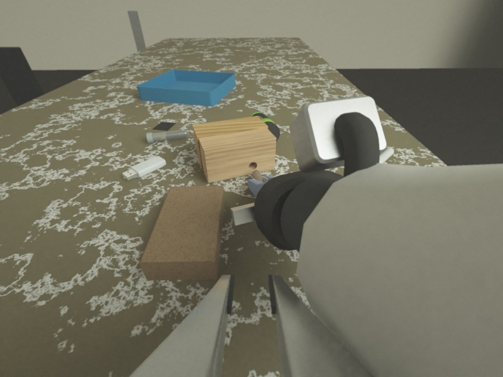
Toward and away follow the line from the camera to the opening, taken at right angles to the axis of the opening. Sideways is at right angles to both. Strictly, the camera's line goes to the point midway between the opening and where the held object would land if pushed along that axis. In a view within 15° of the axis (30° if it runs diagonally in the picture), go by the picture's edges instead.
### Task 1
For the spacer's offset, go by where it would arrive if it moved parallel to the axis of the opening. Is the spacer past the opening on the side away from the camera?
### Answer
Yes
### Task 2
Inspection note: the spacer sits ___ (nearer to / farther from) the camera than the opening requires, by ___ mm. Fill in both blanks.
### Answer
Farther from, 4 mm
